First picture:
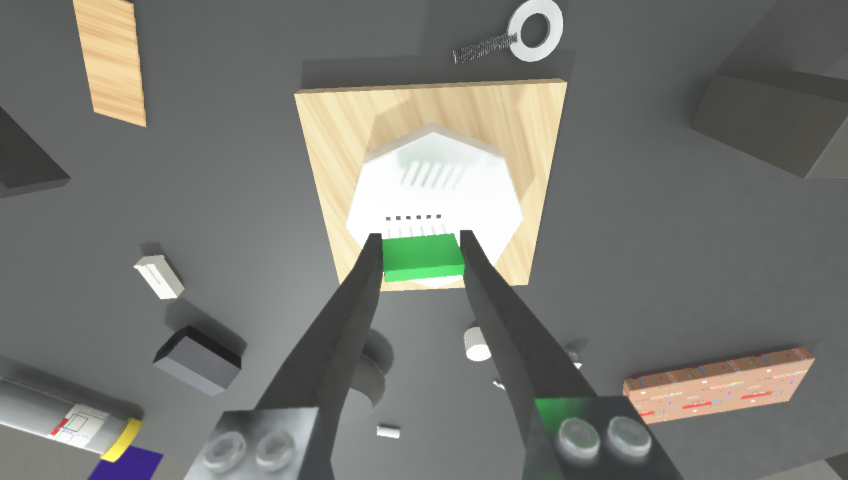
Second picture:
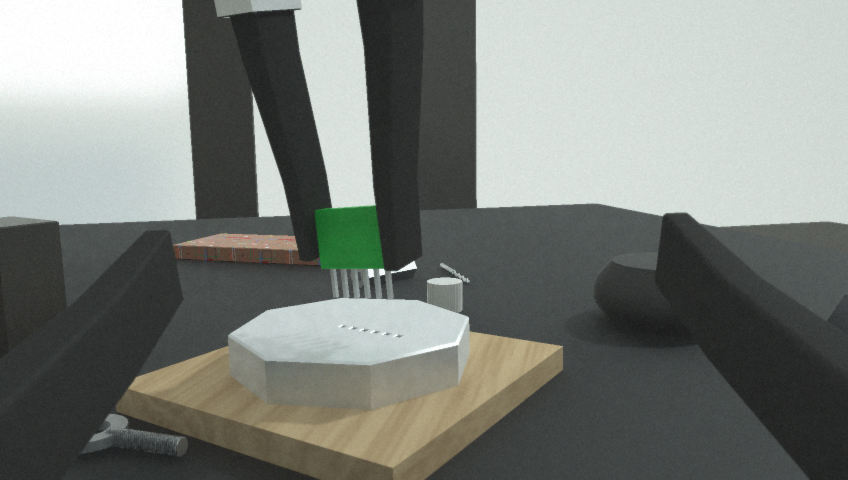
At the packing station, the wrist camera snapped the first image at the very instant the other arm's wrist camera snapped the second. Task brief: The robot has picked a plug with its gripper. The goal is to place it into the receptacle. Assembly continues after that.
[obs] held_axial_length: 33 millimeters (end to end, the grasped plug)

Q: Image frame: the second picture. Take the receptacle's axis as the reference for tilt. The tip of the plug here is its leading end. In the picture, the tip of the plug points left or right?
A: right

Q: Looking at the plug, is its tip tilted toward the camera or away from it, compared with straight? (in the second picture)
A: toward

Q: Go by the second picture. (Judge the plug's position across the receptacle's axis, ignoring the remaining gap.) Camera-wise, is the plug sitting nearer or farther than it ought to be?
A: nearer

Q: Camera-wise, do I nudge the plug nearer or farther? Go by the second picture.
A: farther

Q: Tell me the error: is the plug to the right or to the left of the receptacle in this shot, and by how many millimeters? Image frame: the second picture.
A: To the left, 2 millimeters

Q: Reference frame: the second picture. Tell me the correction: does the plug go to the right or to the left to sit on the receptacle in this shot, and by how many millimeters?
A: To the right, 2 millimeters
